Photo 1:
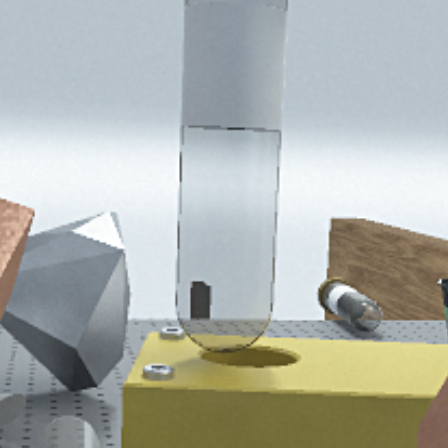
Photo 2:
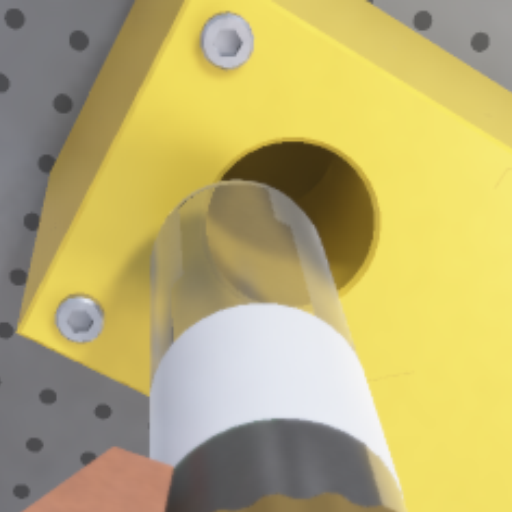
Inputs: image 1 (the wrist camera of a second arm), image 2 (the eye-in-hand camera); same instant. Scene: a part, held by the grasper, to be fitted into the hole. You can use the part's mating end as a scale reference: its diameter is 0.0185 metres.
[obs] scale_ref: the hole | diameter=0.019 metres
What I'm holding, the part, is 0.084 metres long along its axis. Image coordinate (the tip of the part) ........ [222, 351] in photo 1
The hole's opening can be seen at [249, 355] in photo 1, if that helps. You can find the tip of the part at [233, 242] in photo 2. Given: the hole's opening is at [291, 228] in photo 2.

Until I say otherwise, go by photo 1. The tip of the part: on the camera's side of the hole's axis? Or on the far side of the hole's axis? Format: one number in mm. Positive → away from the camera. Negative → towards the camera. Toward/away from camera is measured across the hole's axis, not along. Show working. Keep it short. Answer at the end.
Photo 1: leading end at [222, 351], hole at [249, 355]
Photo 2: leading end at [233, 242], hole at [291, 228]
Let g be the gap along the axis, d the offset away from photo 1's camera, and s the offset to the right in photo 1
s ≈ -5.2 mm
In photo 1 it looks 0.6 mm out along the axis: 0.98 g + 0.21 d = 0.6
In photo 2 it looks -0.3 mm out along the axis: 0.33 g - 0.66 d + 0.67 s = -0.3
Solving: g = 1.5 mm, d = -4.1 mm
So: -4.1
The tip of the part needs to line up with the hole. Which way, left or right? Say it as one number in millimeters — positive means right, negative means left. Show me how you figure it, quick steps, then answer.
Leading end at [222, 351], hole at [249, 355]
Gap along the axis ≈ 1.5 mm
Pushed straight in, it lands at [222, 358]
Its miss has a component of 26.8 px left
Scale that way ≈ 5.19 px/mm
Offset = 26.8 / 5.19 = 5.2 mm
So: 5.2
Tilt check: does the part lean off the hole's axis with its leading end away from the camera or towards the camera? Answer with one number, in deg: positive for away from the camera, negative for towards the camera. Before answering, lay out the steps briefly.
If it were straight, the part would be seen about 78° from end-on
It's seen about 78° from end-on
Its rear end leans 78 - 78 = 0°
So: 0
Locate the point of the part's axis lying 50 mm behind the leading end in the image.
[233, 82]
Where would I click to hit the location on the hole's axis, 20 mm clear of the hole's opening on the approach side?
[253, 253]
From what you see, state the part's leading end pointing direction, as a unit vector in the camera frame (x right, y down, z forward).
[-0.04, 0.99, 0.16]
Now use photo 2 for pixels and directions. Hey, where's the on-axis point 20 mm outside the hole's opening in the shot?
[308, 294]
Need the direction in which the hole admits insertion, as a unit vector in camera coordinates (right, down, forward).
[-0.10, -0.53, 0.84]
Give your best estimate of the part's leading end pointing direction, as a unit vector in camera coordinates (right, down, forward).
[-0.10, -0.53, 0.84]
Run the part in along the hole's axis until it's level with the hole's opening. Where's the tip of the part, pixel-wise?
[233, 237]
